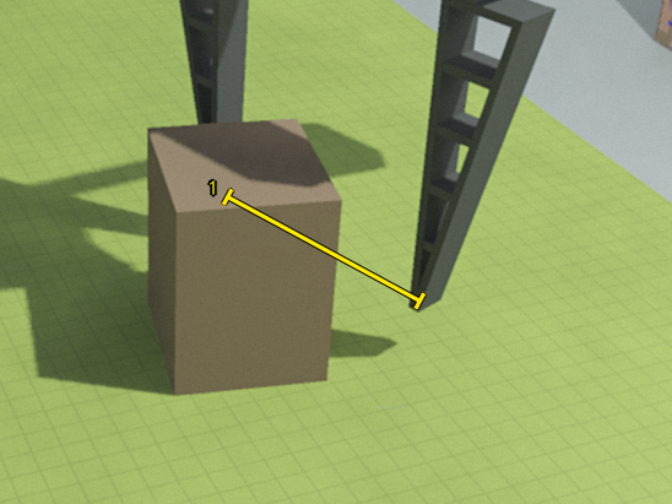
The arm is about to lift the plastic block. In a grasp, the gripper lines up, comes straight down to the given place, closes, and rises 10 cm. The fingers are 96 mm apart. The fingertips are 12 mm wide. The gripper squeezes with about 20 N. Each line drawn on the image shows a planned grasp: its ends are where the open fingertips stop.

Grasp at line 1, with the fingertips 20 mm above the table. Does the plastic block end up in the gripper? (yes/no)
no
